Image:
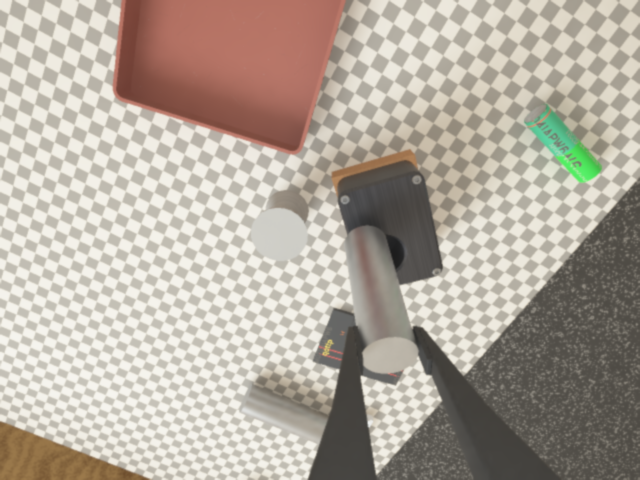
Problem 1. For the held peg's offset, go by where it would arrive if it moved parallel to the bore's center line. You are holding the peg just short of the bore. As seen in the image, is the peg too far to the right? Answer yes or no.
No

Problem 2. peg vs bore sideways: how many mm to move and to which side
11 mm, right

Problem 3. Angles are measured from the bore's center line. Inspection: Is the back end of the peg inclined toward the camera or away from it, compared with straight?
The back end is inclined 15° away from the camera.

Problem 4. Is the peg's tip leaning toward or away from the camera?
It's leaning toward the camera.

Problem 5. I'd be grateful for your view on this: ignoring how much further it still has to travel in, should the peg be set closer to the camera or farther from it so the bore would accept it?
farther

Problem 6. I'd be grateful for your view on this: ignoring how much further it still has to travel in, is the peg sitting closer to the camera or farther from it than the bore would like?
closer
